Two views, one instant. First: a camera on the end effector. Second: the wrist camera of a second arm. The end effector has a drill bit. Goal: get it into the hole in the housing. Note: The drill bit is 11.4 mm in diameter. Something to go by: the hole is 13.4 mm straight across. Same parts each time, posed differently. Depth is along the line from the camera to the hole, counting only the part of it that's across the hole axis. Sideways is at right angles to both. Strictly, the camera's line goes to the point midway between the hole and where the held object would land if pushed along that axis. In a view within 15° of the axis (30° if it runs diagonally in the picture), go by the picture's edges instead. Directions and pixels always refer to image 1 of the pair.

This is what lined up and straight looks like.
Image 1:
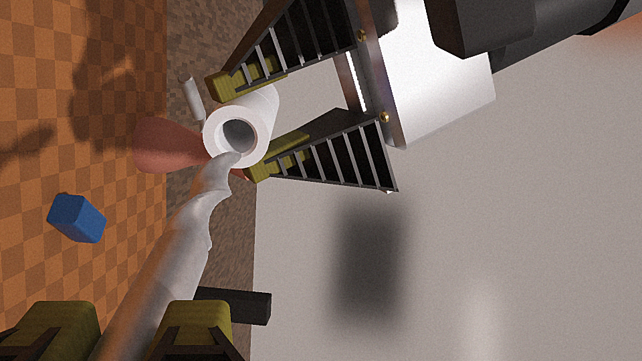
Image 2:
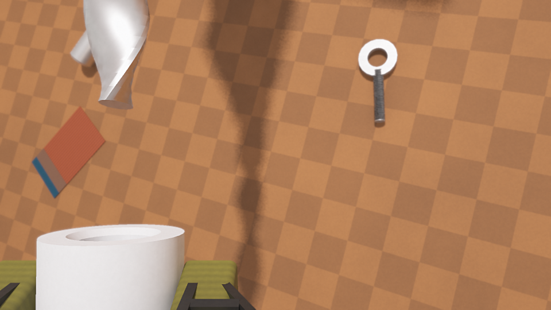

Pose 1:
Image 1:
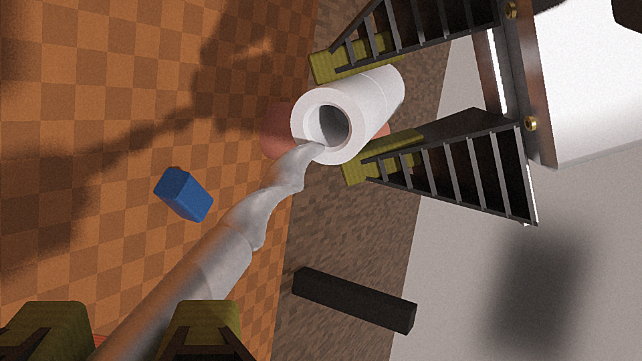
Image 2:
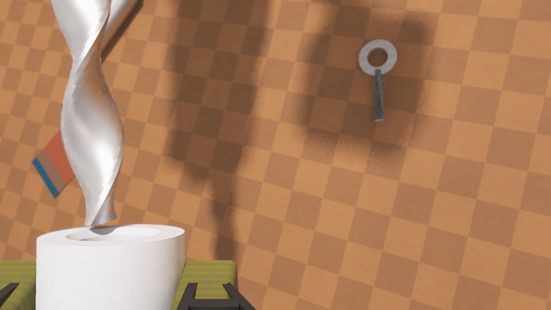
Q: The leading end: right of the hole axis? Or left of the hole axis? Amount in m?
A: Left, 0.0054 m

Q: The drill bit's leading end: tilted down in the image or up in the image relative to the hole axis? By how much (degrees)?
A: Up, 3.5°
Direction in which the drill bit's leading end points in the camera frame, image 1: [0.29, -0.43, 0.85]

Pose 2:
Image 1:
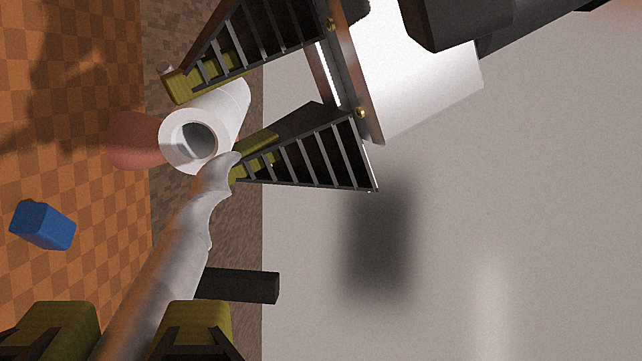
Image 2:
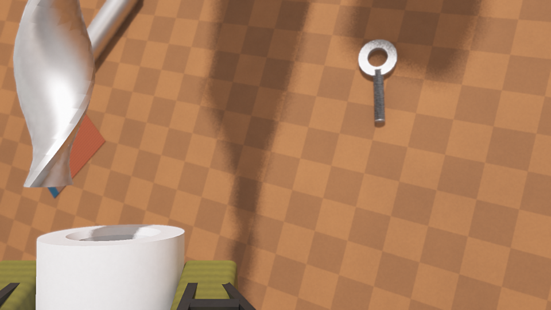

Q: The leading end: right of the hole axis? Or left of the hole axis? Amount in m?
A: Right, 0.0113 m

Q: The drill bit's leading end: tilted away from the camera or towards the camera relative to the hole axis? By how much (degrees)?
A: Away, 2.5°
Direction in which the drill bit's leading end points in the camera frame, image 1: [-0.01, -0.40, 0.92]
